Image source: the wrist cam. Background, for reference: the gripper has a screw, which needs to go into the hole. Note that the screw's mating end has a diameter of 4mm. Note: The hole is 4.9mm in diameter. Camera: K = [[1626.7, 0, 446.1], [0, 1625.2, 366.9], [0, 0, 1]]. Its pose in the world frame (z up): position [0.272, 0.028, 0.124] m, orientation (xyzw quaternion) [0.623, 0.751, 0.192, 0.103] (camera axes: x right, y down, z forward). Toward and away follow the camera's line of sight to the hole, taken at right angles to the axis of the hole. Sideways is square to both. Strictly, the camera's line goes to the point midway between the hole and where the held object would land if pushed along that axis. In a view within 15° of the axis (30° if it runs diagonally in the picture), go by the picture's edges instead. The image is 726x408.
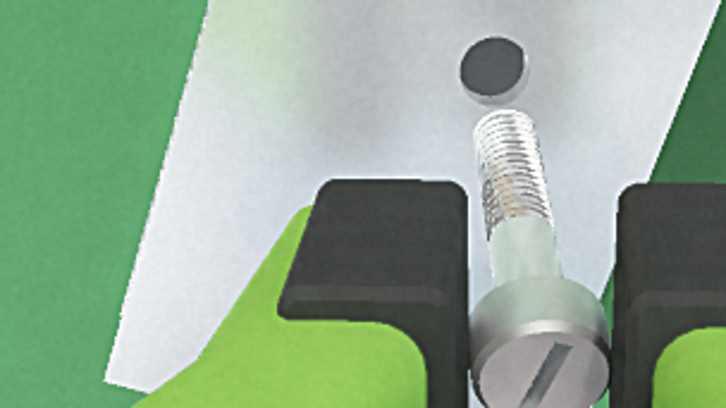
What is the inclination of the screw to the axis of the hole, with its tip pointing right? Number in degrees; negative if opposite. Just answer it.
8.1

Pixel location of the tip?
(504, 134)

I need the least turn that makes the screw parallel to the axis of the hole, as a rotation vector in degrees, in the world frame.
[3, -19, 0]

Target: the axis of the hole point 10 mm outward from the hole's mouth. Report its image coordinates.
(512, 112)

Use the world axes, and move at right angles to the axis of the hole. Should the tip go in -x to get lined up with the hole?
Yes

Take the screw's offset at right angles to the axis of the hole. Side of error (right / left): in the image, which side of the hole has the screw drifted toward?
Left

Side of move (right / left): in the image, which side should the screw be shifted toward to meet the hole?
Right

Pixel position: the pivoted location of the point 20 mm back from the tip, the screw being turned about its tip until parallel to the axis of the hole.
(551, 247)

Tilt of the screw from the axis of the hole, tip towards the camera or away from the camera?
Towards

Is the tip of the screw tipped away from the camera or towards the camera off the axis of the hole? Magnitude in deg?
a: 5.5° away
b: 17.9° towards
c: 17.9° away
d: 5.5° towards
b

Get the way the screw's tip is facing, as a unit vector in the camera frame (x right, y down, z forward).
[-0.07, -0.70, 0.71]

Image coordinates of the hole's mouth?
(494, 72)

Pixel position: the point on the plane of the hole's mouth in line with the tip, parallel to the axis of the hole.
(483, 81)

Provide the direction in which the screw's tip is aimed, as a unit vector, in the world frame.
[-0.33, -0.06, -0.94]

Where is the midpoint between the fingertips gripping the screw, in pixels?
(540, 332)

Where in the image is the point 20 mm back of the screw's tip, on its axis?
(540, 359)

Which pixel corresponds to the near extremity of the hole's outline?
(481, 40)

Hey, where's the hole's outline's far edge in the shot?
(508, 103)

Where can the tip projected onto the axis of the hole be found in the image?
(517, 124)

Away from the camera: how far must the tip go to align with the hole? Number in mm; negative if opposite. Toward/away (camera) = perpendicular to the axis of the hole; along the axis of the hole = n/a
-0.2

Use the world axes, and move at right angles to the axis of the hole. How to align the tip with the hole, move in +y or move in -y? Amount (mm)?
+y, 0.7 mm

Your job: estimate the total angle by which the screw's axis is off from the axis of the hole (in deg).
19.6°
